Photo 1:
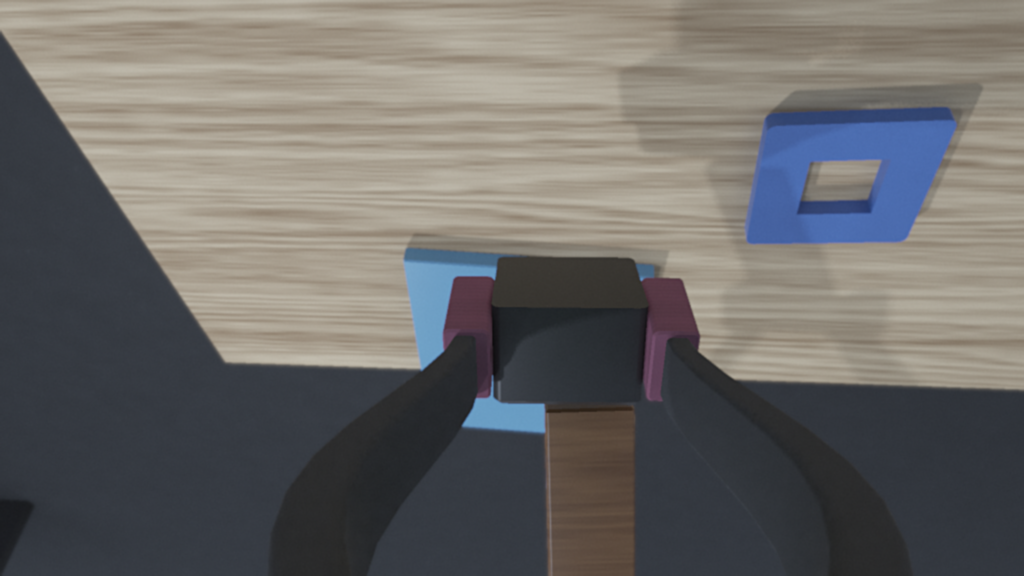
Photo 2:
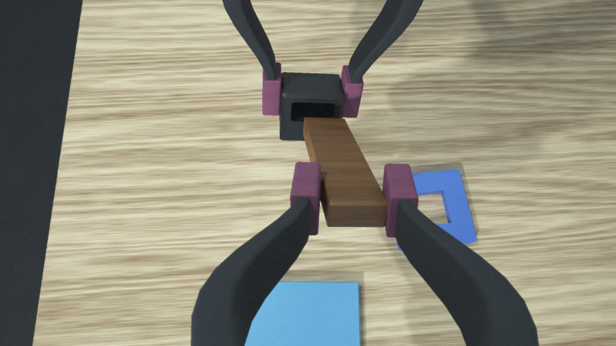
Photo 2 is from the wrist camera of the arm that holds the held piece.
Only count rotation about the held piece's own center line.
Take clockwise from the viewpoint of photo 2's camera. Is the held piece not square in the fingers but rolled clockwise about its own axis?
Yes
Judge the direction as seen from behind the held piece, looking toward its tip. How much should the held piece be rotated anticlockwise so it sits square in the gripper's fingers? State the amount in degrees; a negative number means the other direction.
+5
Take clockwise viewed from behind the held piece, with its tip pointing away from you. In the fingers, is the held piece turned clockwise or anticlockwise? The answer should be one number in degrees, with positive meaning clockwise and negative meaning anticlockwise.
+5
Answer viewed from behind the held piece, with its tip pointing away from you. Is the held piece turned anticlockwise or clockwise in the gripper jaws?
Clockwise
